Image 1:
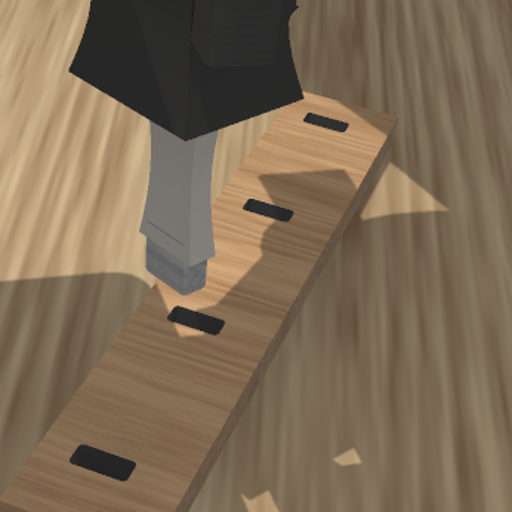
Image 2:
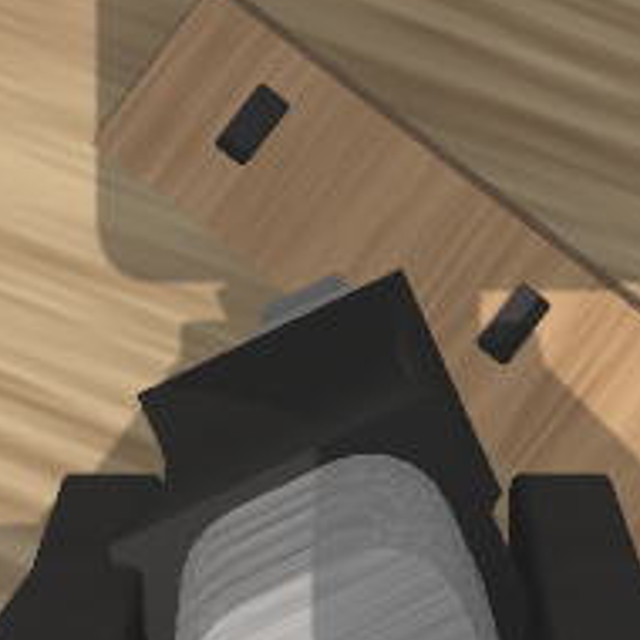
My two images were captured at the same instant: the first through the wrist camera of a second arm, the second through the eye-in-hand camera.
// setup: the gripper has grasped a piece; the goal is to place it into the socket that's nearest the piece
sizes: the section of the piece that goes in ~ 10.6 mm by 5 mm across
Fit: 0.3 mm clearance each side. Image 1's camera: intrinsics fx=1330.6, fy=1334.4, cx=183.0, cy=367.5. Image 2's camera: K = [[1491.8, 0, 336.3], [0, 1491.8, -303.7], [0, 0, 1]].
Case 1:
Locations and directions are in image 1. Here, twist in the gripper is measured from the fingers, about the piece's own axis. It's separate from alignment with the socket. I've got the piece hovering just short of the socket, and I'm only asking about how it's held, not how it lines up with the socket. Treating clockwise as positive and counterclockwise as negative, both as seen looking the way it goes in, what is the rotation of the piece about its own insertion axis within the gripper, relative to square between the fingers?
-24°

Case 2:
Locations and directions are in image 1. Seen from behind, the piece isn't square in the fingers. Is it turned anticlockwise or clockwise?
anticlockwise

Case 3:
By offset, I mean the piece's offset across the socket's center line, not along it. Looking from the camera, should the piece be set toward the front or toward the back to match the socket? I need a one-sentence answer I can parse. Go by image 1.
It should be set toward the front.

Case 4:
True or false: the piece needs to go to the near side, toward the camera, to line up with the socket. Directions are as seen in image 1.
True

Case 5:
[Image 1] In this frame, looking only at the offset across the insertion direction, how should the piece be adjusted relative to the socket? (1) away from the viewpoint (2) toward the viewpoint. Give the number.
2

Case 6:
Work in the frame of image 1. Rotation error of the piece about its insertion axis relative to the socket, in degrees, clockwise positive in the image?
+28

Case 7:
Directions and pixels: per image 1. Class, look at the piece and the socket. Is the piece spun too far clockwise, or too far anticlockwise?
clockwise

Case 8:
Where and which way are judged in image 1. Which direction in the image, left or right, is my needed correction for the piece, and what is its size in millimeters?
Left, 9.1 mm

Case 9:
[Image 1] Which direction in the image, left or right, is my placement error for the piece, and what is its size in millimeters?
Right, 9.1 mm

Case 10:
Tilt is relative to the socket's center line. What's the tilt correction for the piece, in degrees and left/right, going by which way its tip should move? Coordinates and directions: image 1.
3° left

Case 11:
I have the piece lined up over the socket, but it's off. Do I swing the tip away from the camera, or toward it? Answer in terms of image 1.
Away from the camera.
